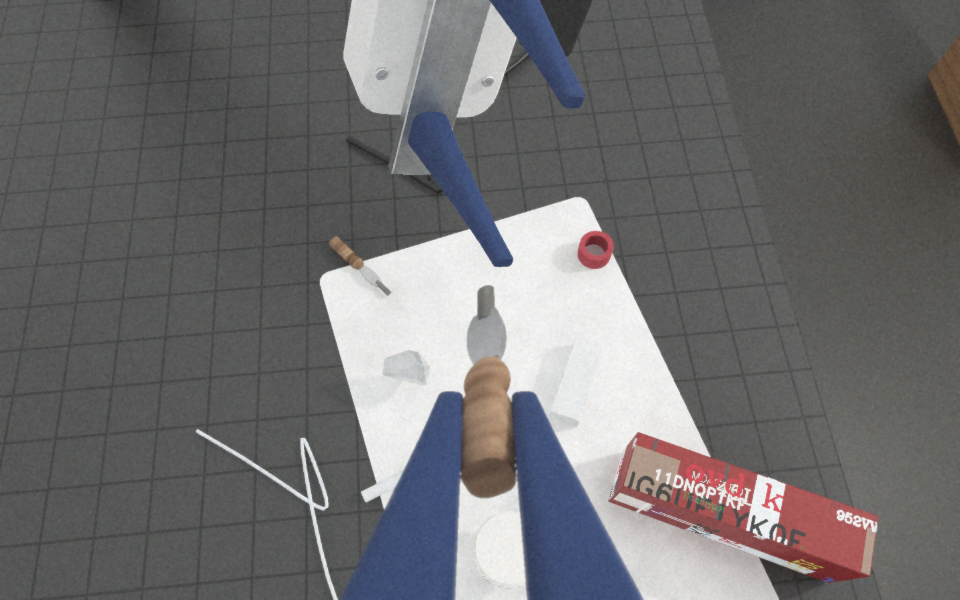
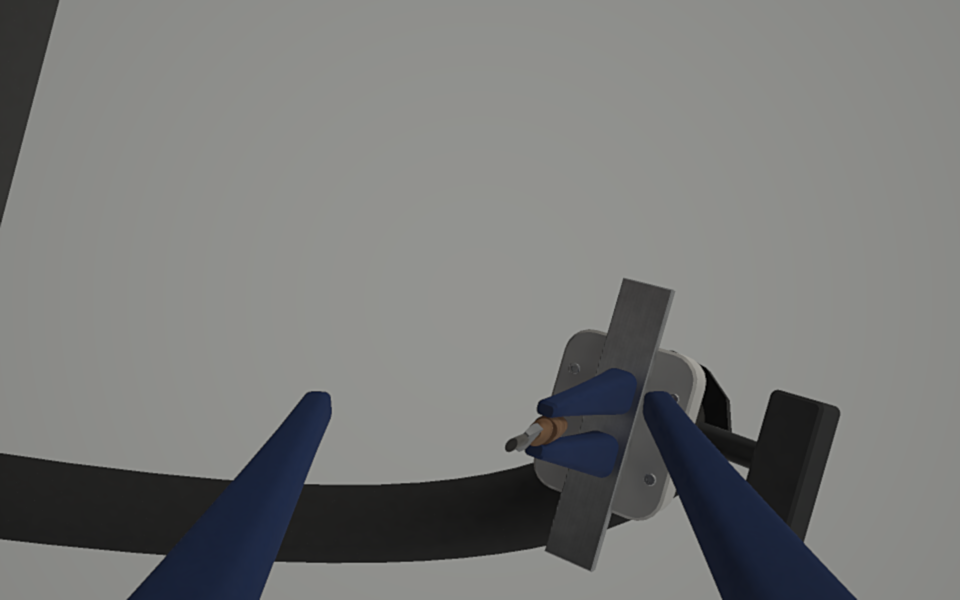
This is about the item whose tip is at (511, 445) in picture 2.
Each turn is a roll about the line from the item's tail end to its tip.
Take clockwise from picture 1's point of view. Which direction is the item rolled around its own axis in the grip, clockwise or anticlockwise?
Anticlockwise
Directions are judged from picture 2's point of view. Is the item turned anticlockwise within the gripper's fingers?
No
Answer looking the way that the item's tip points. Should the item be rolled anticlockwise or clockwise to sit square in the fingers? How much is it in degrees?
Clockwise, 25°
